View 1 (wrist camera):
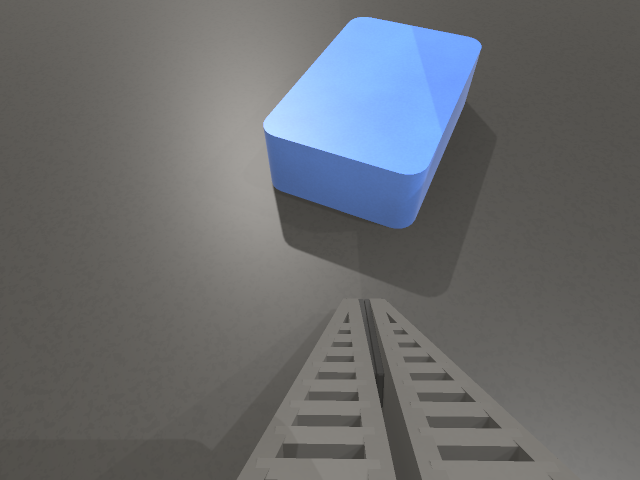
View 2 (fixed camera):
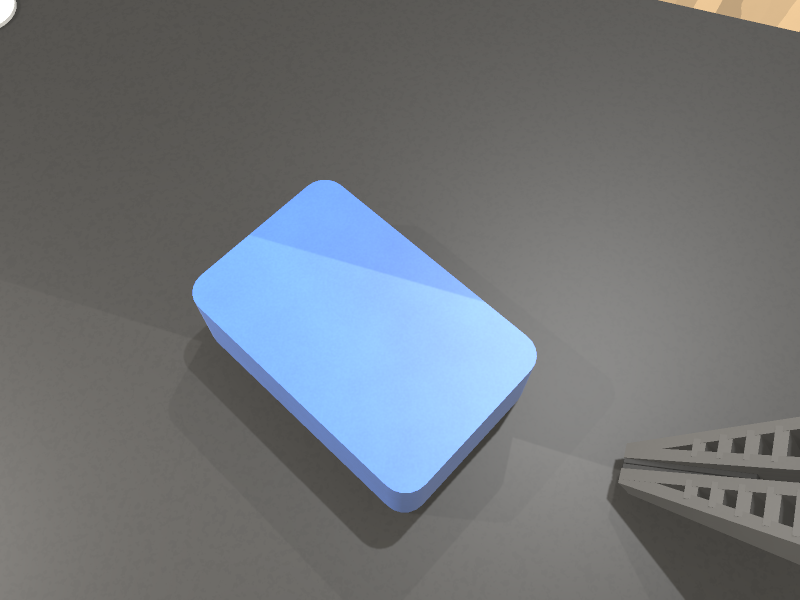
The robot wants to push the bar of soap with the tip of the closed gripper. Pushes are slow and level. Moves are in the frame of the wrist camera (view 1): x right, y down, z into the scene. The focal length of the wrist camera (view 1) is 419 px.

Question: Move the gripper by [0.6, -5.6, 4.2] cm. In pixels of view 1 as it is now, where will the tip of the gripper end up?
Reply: [368, 154]

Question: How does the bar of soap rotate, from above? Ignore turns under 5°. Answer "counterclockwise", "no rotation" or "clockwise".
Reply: no rotation

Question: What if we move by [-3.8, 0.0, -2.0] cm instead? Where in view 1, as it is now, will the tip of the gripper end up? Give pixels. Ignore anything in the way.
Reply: [222, 325]

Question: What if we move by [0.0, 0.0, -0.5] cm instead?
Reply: [364, 315]

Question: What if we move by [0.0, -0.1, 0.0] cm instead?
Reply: [363, 309]

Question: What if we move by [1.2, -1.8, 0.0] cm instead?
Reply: [402, 251]
